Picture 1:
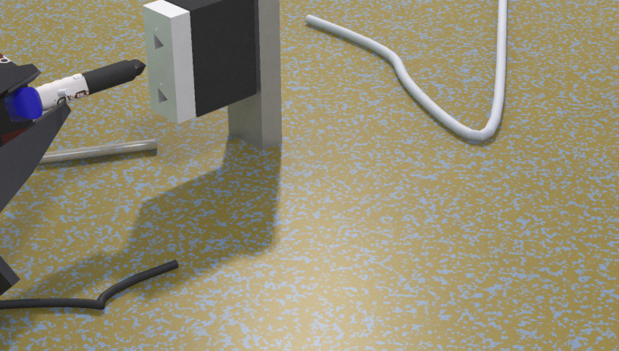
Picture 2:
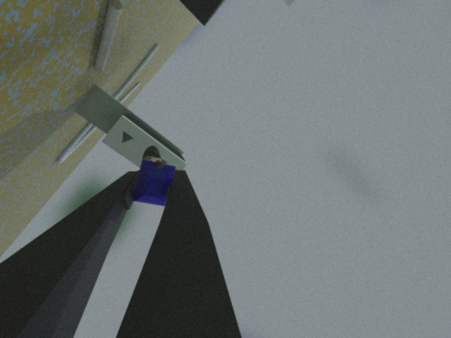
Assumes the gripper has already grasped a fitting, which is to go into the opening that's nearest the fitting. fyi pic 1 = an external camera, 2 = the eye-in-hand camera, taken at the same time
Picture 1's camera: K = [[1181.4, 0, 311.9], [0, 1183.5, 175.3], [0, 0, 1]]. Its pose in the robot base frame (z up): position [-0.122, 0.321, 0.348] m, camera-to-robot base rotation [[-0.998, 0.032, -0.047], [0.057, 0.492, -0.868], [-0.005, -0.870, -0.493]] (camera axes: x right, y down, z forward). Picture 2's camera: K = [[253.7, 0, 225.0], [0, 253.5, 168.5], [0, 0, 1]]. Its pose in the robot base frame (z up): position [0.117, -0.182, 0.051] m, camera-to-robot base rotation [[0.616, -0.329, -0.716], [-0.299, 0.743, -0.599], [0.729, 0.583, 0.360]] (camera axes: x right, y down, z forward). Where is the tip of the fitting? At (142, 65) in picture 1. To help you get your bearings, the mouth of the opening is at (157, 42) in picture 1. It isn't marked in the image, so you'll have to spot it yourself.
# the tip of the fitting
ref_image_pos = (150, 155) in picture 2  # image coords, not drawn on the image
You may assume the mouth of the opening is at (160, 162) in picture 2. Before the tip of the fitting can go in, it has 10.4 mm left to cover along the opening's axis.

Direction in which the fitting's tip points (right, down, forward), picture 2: [-0.30, -0.24, 0.92]
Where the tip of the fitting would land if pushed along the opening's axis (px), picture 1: (157, 60)

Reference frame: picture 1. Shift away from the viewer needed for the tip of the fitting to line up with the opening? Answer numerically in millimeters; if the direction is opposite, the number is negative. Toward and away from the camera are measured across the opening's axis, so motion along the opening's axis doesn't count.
-6.6

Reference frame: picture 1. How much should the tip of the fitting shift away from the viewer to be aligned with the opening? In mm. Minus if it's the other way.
-6.6
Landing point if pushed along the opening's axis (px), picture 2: (150, 152)
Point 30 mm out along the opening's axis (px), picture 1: (113, 57)
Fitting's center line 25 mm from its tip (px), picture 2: (151, 161)
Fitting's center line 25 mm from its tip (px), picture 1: (105, 77)

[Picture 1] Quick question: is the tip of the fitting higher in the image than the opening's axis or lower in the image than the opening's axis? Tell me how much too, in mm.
Lower, 9.3 mm

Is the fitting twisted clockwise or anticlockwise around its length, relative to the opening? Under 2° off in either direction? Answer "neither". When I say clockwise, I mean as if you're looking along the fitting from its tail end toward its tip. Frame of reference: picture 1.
Anticlockwise
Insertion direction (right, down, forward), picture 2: [-0.28, -0.23, 0.93]

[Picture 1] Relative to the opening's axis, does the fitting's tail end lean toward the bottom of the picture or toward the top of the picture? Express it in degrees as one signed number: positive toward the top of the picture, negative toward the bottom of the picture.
1

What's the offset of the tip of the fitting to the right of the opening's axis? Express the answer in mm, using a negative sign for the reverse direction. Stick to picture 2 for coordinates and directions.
-7.6

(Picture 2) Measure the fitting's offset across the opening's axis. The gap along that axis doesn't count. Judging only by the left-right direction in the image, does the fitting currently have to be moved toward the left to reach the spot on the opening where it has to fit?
No
